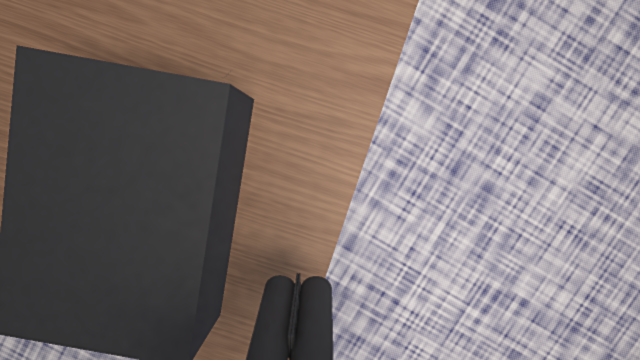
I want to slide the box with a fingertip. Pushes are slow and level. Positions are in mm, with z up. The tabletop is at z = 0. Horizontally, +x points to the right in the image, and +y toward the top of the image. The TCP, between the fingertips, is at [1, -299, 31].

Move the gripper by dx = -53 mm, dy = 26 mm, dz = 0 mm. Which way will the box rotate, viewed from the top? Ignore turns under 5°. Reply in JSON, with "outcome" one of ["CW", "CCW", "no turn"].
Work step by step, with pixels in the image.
The push goes from [298, 287] to [167, 225].
In the image, it goes mostly left.
The center of mass is at [136, 204]. Projected to the push's height, it's at [124, 207].
The push's line passes through the center of mass.
Pushing left, through the center of mass, slides it with almost no turn.
Answer: {"outcome": "no turn"}
